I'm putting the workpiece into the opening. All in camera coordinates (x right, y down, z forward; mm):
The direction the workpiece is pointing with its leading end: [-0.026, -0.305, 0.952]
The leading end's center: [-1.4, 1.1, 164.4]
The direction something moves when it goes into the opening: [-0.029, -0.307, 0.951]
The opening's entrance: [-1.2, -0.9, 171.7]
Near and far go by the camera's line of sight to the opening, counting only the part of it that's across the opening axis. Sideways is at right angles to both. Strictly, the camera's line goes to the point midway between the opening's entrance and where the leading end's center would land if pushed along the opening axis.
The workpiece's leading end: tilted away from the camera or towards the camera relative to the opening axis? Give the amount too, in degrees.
0°

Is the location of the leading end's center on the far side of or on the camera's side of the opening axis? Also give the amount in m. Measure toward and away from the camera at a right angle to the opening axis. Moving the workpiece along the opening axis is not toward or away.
0.0004 m to the camera's side

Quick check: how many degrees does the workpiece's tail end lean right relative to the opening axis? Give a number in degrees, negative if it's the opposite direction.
0

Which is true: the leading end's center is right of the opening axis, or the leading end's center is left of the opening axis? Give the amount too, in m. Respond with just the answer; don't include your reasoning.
0.0004 m left
